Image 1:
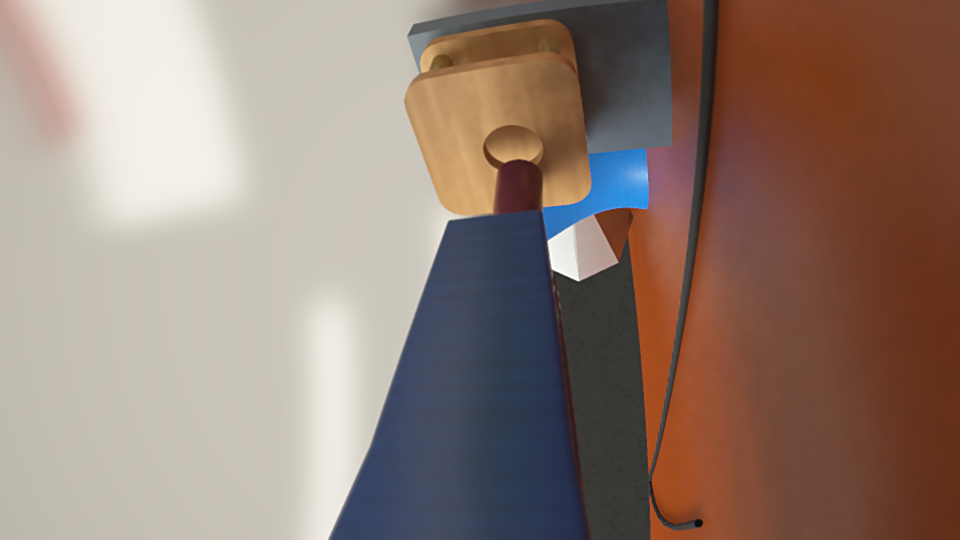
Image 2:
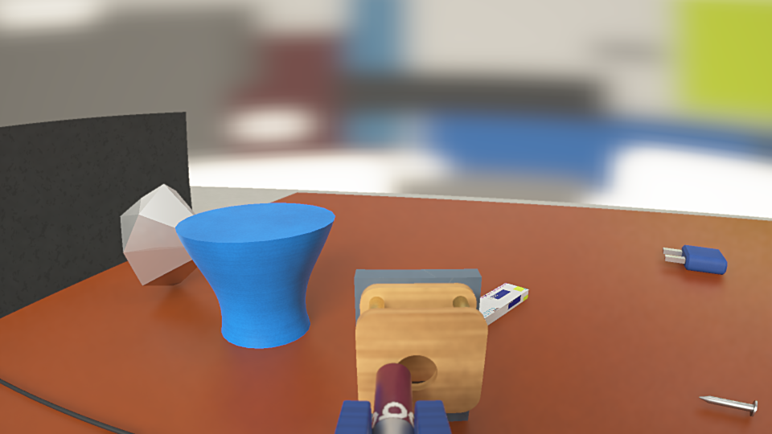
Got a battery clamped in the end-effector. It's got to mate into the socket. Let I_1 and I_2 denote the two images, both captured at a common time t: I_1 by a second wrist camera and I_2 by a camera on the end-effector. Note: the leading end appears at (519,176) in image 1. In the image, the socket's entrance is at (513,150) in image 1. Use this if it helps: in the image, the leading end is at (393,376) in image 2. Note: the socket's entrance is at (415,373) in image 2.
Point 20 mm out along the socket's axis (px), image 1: (508,210)
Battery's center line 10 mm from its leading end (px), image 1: (518,206)
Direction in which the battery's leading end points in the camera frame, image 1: [0.08, -0.75, 0.66]
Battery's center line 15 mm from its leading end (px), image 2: (393,407)
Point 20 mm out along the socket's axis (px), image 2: (419,415)
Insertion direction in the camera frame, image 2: [0.00, -0.23, 0.97]
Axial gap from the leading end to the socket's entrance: 1 mm
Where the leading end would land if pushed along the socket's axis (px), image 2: (393,374)
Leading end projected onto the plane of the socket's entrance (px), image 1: (519,173)
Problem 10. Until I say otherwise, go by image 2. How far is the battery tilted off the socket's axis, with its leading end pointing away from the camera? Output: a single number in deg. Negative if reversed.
0
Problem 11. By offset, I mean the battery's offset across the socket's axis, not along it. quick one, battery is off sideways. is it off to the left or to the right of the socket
to the left
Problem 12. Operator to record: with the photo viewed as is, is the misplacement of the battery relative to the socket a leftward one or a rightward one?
Leftward
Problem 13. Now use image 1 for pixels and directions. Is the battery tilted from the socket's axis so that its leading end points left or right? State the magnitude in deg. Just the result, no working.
0°
